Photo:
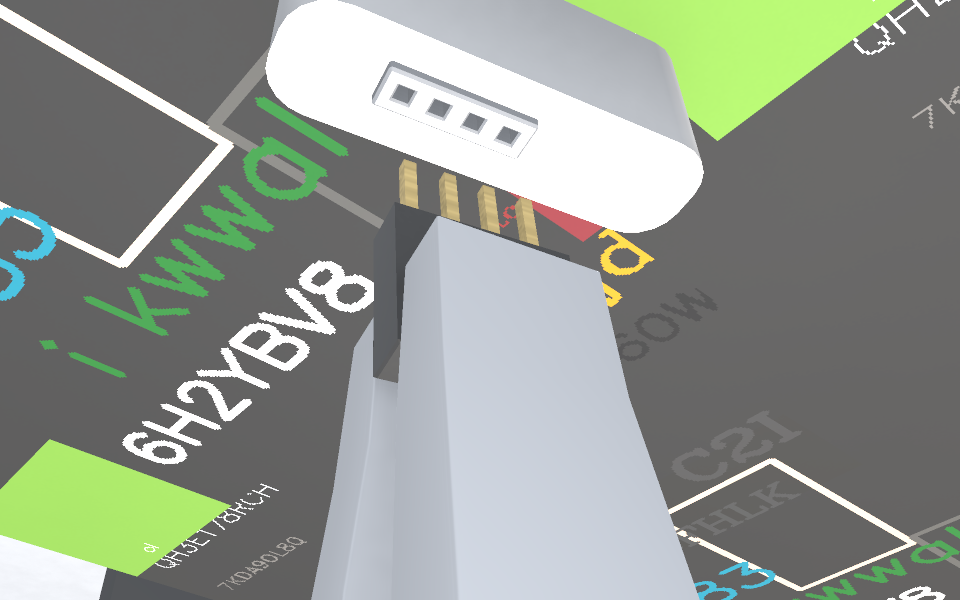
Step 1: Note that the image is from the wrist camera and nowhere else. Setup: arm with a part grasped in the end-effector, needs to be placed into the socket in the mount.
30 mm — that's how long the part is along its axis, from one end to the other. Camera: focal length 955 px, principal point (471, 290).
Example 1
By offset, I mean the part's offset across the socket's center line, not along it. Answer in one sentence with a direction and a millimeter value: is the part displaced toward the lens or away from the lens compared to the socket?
It is displaced 1.7 mm toward the lens.
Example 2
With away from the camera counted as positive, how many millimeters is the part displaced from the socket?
-1.7 mm
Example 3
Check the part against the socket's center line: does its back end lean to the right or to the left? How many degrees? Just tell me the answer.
right, 2.4°
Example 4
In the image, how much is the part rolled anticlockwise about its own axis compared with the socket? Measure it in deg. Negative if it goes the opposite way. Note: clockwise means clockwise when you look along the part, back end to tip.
1.2
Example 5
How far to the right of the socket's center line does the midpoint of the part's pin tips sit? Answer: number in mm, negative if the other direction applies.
1.0
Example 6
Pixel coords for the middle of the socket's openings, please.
(456, 116)
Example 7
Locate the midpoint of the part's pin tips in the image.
(466, 184)
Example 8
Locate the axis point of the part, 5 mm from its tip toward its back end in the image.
(469, 213)
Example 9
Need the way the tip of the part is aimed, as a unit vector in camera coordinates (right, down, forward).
[-0.07, -0.73, 0.68]
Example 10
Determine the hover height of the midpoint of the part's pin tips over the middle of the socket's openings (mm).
15.5 mm
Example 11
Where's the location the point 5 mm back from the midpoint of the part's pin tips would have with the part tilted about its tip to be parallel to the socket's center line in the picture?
(467, 213)
